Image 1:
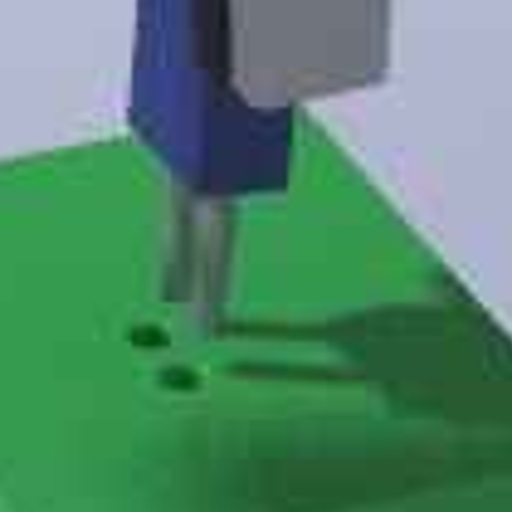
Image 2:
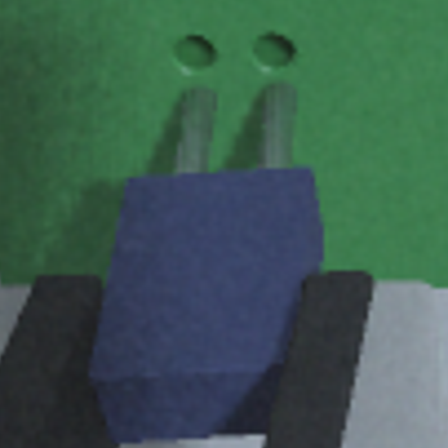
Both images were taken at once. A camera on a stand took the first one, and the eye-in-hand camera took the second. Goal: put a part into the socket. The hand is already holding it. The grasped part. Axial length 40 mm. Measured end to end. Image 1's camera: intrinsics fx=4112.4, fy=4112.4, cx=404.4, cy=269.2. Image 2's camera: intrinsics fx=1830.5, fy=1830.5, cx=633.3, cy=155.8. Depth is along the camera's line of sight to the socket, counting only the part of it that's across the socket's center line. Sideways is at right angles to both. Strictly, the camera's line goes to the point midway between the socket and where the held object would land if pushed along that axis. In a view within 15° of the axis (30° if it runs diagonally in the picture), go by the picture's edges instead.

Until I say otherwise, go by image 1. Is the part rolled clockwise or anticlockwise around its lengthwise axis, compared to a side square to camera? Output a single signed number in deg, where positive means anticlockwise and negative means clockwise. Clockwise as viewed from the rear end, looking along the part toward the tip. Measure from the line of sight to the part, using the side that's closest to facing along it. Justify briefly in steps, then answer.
Across its tip, its midline runs from [176, 315] to [206, 312]
Square to the camera, that would run from [175, 312] to [207, 315]
So it's rolled about 24° anticlockwise
Answer: 24
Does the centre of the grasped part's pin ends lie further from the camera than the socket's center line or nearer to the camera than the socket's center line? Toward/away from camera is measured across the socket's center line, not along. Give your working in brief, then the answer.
Image 1: tip at [191, 313], socket at [167, 355]
Image 2: tip at [242, 95], socket at [233, 54]
Let g be the gap along the axis, d the offset away from image 1's camera, and s the offset to the right in image 1
s ≈ 2.2 mm
In image 1 it looks 3.9 mm out along the axis: 0.85 g + 0.53 d = 3.9
In image 2 it looks 2.0 mm across the axis (right is positive): 1.0 d + 0.02 s = 2.0
Solving: g = 3.4 mm, d = 2.0 mm
Answer: further
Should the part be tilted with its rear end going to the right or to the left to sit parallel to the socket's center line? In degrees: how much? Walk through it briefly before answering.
Tip at [191, 313]
20 mm back along its center line: [209, 116]
If it were straight, that would be at [190, 125]
The difference has a component of 19.4 px to the right
At about 11.0 px/mm, that's 19.4 / 11.0 = 1.8 mm
Its rear end leans asin(1.8 / 20) = 5° that way, so its tip points to the left
Answer: 5 deg left
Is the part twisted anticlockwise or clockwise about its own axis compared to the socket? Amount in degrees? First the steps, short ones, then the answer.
Across its tip, its midline runs from [176, 315] to [206, 312]
Matched to the socket, that would run from [176, 315] to [206, 312]
So it's rolled about 0°
Answer: 0 deg
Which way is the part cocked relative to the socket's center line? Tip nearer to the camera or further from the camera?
nearer
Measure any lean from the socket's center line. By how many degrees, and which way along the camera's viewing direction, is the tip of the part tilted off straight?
6° toward the camera
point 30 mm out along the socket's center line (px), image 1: [165, 70]
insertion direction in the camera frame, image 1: [-0.02, 0.86, 0.51]
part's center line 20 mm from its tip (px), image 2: [223, 236]
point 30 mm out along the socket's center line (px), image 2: [175, 238]
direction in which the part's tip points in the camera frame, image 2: [-0.07, -0.67, 0.74]
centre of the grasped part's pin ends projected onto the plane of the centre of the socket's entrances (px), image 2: [247, 77]
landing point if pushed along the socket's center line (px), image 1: [191, 344]
